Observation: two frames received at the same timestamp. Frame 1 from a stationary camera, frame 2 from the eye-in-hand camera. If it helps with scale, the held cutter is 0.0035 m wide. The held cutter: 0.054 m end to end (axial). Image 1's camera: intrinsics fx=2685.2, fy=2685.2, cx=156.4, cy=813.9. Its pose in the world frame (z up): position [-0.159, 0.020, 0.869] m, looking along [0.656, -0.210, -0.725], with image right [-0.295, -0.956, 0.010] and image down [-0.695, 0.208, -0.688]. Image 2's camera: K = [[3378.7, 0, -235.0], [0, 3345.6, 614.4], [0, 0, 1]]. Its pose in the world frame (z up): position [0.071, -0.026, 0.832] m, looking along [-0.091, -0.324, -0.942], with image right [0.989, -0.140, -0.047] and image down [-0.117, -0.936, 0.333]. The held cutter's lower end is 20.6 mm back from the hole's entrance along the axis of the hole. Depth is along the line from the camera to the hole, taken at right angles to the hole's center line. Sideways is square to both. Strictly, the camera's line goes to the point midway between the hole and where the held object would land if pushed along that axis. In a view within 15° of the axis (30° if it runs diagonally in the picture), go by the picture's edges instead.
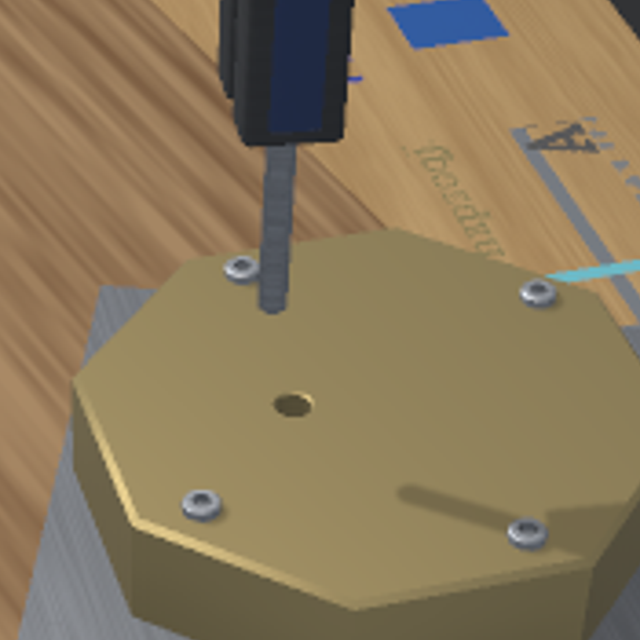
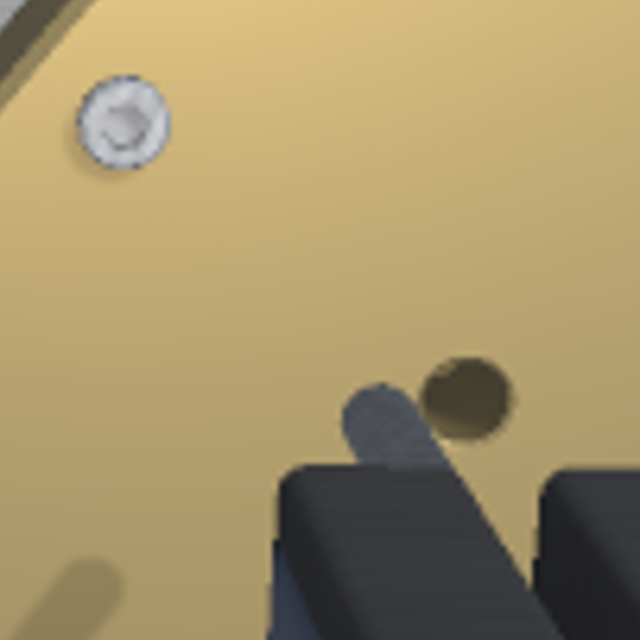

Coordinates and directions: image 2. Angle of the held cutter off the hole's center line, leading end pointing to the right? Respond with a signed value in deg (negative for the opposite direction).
-1.9
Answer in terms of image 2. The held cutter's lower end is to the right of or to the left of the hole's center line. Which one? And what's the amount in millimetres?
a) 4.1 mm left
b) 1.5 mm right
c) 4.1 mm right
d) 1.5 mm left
a
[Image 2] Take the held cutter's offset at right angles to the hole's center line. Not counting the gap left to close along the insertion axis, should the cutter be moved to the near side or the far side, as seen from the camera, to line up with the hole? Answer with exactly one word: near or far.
far
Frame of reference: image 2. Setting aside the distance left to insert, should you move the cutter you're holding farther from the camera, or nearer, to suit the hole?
Farther
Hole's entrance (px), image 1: (293, 404)
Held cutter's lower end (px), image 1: (272, 307)
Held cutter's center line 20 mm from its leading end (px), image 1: (280, 156)
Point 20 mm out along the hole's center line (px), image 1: (301, 271)
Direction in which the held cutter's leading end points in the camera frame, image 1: [-0.02, 0.72, 0.69]
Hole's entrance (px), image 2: (465, 403)
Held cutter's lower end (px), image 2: (377, 417)
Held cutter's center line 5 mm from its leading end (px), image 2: (396, 450)
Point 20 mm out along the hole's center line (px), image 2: (528, 518)
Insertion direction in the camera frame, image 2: [0.05, -0.33, 0.94]
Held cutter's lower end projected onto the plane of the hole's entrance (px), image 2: (328, 309)
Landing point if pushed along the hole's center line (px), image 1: (265, 445)
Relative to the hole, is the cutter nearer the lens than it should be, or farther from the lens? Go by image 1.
Nearer
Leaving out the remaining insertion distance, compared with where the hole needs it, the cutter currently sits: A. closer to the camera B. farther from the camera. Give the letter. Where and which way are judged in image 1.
A
